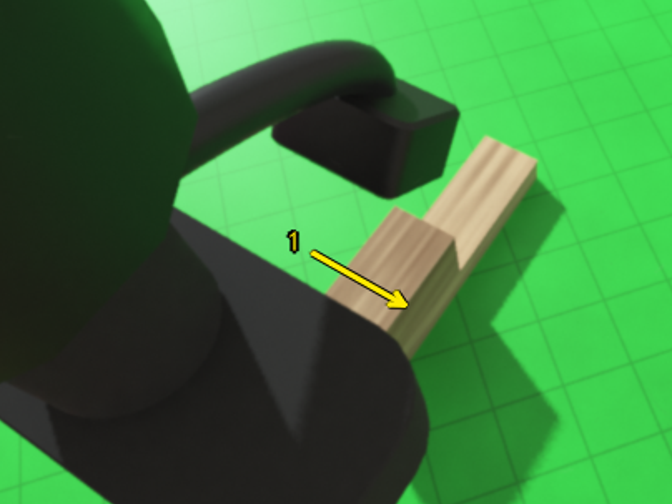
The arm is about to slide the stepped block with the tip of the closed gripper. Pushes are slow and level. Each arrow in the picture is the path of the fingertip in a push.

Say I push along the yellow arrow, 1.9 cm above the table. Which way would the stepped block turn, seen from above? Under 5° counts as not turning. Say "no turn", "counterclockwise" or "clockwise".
counterclockwise
